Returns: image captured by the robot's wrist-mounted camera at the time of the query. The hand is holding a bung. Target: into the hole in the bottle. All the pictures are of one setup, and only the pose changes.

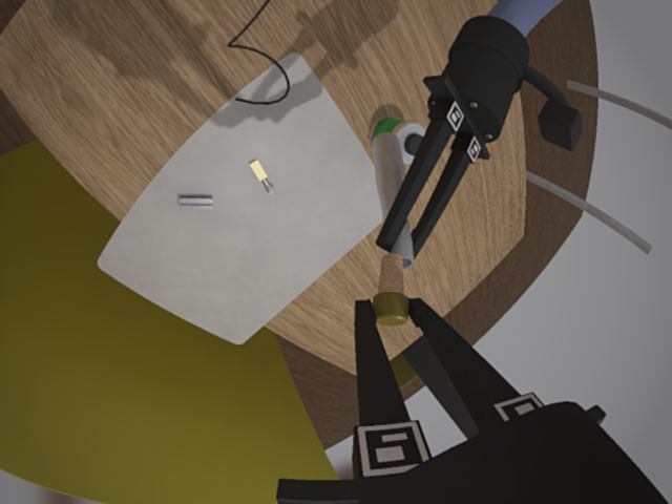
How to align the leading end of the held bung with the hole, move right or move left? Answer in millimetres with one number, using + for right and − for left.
4
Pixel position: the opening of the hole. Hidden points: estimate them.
x=399, y=263
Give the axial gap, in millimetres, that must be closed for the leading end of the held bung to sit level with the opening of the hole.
1 mm

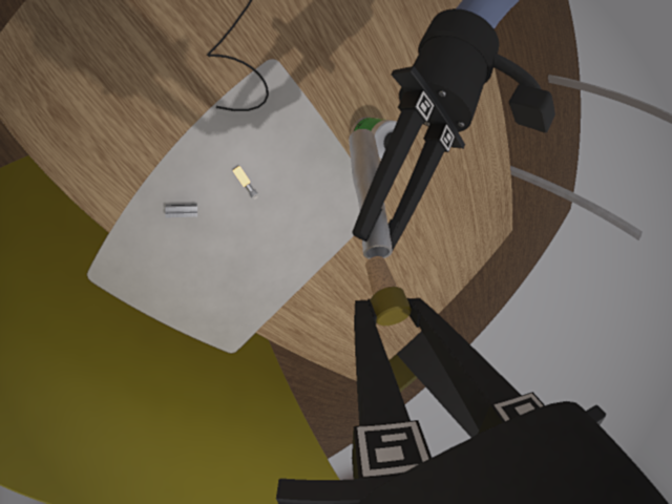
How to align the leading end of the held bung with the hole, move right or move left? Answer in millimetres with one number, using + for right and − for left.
2
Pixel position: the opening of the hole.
x=377, y=252
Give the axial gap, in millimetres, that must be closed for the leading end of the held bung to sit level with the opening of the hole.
8 mm
